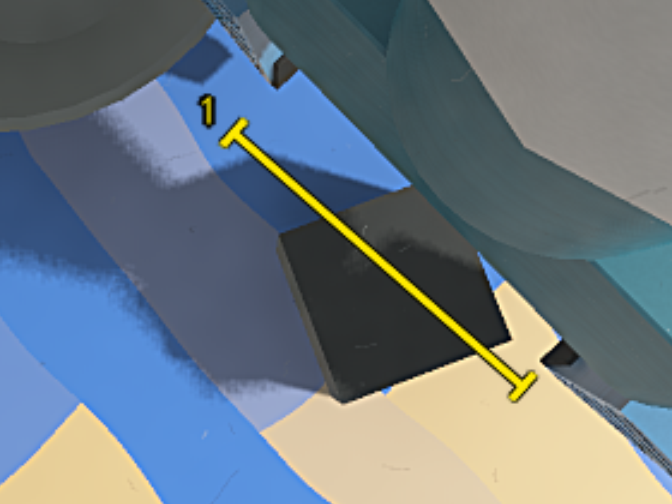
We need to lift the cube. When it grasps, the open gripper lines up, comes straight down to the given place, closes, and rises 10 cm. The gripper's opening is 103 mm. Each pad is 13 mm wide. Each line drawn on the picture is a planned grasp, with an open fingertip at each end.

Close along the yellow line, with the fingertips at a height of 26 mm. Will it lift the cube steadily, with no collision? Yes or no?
Yes
